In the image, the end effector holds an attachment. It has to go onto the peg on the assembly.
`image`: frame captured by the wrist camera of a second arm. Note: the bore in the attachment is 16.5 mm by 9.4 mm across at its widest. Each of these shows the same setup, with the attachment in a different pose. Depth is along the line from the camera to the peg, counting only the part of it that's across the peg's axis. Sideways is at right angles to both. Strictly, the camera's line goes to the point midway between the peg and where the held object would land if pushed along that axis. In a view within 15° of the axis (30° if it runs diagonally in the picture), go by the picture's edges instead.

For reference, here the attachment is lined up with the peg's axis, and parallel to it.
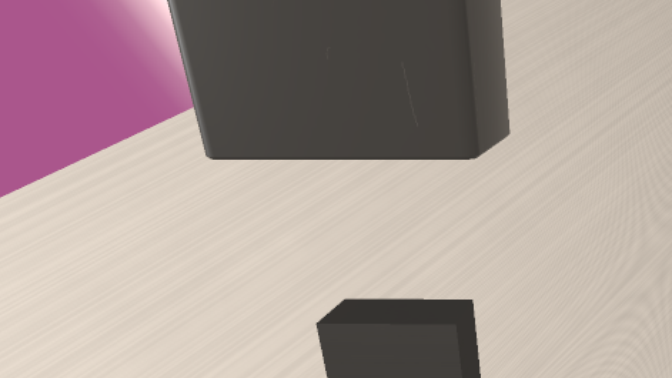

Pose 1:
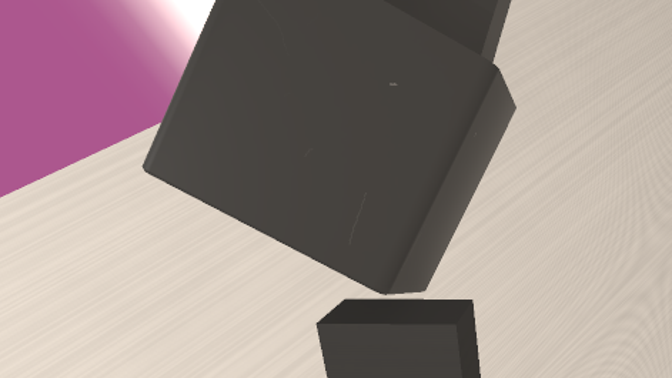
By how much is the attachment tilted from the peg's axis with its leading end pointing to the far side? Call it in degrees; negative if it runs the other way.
-6.1
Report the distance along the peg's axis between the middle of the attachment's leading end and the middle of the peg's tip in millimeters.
8.4 mm
